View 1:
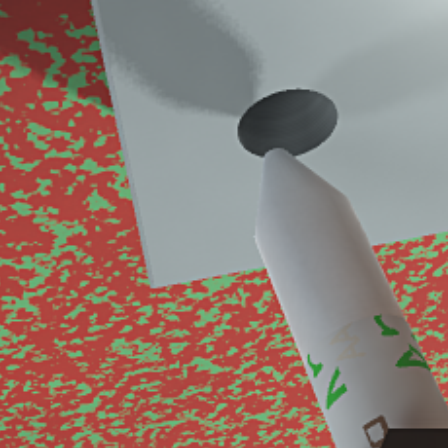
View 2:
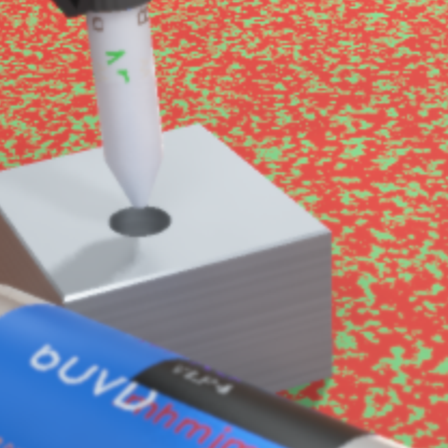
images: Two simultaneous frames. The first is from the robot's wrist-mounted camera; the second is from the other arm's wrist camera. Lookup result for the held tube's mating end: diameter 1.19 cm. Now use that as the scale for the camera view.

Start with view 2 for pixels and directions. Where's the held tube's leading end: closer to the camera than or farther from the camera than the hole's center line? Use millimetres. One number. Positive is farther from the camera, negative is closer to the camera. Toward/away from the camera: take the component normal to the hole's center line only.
-3
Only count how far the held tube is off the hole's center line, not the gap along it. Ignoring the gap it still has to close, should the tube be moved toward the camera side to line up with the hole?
No
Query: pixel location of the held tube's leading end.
(140, 205)
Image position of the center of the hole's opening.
(139, 221)
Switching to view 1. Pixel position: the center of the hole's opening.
(288, 125)
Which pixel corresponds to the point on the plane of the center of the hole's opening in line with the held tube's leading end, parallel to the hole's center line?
(265, 124)
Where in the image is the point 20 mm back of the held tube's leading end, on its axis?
(331, 287)
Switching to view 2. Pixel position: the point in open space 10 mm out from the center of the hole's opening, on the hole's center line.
(136, 178)
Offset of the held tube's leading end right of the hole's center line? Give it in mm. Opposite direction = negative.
0
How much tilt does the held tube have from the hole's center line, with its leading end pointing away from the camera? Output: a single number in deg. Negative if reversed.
-5
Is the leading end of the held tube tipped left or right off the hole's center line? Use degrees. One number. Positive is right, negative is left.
3
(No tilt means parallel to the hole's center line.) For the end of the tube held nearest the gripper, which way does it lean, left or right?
left
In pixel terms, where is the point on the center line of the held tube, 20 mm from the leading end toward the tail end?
(128, 112)
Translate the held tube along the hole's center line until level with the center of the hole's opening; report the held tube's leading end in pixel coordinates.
(141, 228)
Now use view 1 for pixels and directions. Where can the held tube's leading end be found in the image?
(275, 156)
